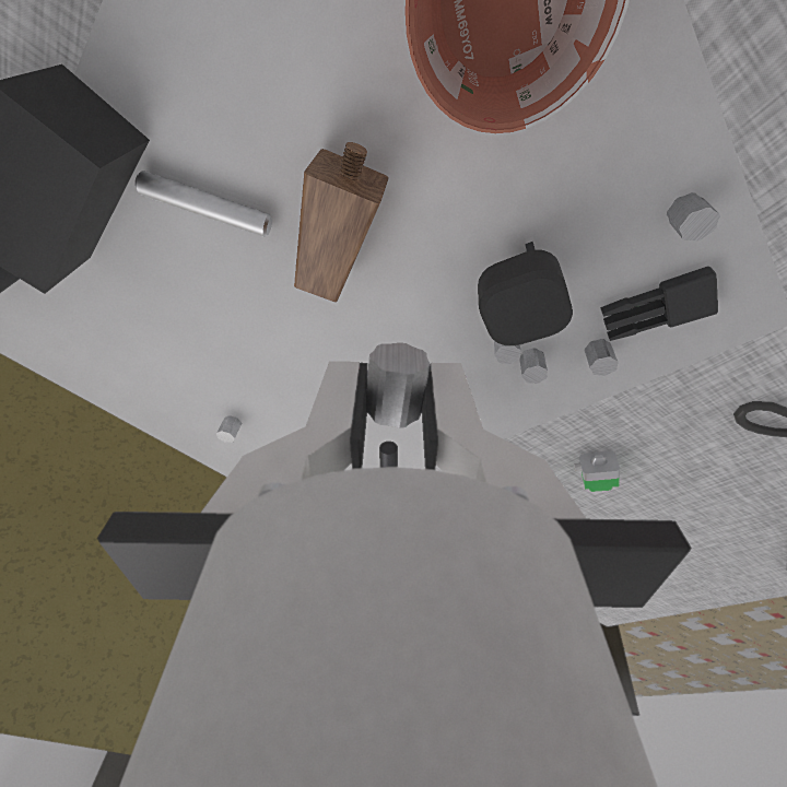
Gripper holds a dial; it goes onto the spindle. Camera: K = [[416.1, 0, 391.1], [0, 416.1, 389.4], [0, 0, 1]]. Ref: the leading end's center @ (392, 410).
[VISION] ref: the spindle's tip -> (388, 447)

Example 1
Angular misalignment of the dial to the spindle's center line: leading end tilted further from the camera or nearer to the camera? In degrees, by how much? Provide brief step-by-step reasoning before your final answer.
If it were straight, the dial would be seen about 49° from end-on
It's seen about 52° from end-on
Its tail end leans 52 - 49 = 3° further from the camera, so its leading end points nearer to the camera
Answer: nearer, 3°

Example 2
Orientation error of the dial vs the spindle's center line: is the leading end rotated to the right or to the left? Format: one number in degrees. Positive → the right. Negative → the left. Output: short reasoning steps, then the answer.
Leading end at (392, 410)
10 mm back along its center line: (396, 380)
If it were straight, that would be at (393, 381)
The difference has a component of 3.8 px to the right
At about 3.85 px/mm, that's 3.8 / 3.85 = 1.0 mm
Its tail end leans asin(1.0 / 10) = 6° that way, so its leading end points to the left
Answer: -6

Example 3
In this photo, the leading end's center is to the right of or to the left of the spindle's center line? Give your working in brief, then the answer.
Leading end at (392, 410), spindle at (388, 447)
Gap along the axis ≈ 11.7 mm
Pushed straight on, it lands at (392, 440)
Its miss has a component of 3.9 px to the right
Scale that way ≈ 3.46 px/mm
Offset = 3.9 / 3.46 = 1.1 mm
Answer: right

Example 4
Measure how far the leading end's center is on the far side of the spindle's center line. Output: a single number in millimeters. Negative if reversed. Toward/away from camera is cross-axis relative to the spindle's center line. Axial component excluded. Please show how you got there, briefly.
Leading end at (392, 410), spindle at (388, 447)
Gap along the axis ≈ 11.7 mm
Pushed straight on, it lands at (392, 440)
Its miss has a component of 6.9 px further from the camera
Scale that way ≈ 2.51 px/mm
Offset = 6.9 / 2.51 = 2.7 mm
Answer: 2.7

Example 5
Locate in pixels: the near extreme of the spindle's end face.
(388, 454)

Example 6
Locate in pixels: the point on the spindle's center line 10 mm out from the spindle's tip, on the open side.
(388, 422)

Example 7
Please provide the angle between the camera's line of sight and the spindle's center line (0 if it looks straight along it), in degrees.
44°

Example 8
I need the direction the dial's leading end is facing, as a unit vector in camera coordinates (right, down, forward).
[-0.10, 0.81, 0.57]
